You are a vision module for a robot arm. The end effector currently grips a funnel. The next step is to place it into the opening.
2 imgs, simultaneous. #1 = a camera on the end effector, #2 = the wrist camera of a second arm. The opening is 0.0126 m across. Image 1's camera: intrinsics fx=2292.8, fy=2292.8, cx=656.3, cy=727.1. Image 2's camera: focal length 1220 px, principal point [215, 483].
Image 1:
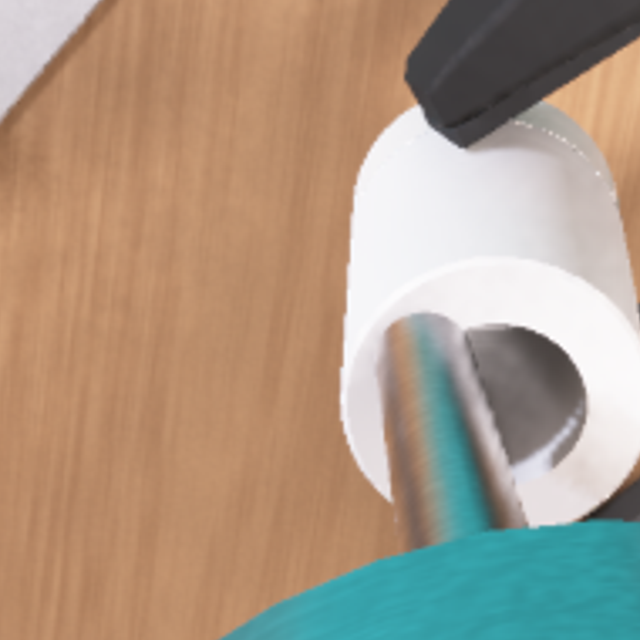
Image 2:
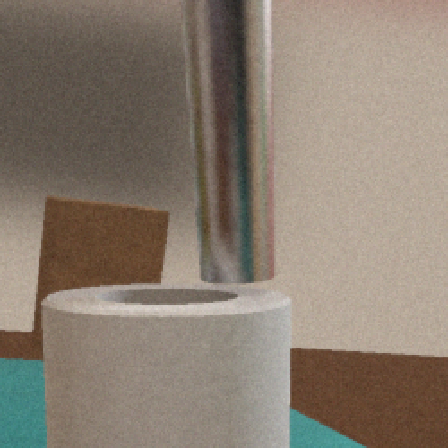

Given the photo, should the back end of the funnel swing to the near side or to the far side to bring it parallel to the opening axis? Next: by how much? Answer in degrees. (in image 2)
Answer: Far side, 5 degrees
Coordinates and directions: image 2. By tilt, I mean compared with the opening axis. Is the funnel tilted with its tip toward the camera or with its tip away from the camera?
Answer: It's tilted 5° with its tip away from the camera.
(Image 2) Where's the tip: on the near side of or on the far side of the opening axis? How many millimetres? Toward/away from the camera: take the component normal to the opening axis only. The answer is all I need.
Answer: Far side, 2.4 mm
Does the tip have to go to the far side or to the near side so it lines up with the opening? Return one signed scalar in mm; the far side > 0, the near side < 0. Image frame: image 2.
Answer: -2.4
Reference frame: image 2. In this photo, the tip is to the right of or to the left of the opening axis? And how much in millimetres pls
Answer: Right, 6.3 mm
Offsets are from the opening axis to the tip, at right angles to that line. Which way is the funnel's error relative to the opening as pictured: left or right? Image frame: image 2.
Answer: Right
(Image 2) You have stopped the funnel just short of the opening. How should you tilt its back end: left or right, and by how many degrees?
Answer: Right, 3°
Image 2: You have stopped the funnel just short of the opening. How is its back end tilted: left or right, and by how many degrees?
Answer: Left, 3°
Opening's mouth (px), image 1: [498, 406]
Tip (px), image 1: [423, 357]
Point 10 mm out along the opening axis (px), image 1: [502, 473]
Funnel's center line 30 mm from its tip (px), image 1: [473, 581]
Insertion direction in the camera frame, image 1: [-0.08, -0.56, 0.82]
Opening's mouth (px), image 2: [167, 296]
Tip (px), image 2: [237, 277]
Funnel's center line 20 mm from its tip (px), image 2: [228, 38]
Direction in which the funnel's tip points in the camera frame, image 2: [0.05, 0.94, 0.34]
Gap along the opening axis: 1.4 mm
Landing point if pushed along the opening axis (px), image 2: [237, 293]
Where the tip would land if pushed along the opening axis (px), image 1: [423, 349]
